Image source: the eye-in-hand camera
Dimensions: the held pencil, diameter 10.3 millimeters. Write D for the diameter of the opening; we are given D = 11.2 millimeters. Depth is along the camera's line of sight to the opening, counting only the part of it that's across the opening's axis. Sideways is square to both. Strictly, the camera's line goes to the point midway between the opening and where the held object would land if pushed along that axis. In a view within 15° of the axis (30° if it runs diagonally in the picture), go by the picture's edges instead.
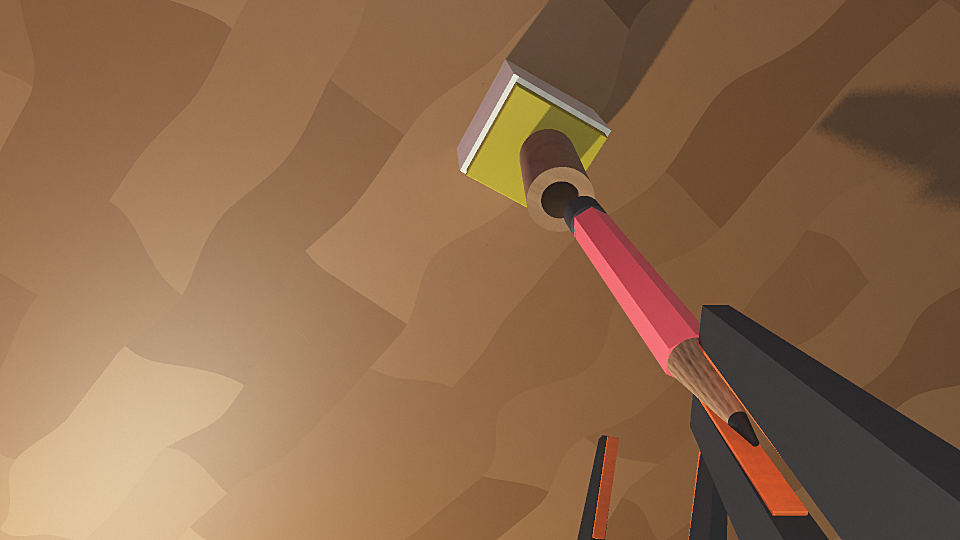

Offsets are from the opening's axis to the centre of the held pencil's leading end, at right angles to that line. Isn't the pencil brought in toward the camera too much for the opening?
No
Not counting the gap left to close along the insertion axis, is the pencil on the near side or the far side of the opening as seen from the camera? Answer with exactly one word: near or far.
far
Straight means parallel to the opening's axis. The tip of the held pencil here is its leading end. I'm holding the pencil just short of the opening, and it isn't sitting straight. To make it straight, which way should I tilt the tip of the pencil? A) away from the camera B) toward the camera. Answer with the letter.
A
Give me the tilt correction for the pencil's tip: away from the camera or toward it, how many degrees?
Away from the camera, 2.9°
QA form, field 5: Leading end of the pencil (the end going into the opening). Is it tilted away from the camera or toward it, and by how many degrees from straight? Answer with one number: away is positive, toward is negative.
-2.9°
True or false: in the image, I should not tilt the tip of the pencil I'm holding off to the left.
True
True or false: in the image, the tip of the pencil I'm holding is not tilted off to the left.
False
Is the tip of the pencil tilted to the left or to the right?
The tip is tilted to the left.
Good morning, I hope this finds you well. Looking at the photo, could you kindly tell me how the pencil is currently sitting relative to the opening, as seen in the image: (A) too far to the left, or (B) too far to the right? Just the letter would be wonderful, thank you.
B
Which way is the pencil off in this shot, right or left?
It's off to the right.
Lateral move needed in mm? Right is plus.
-4.3 mm
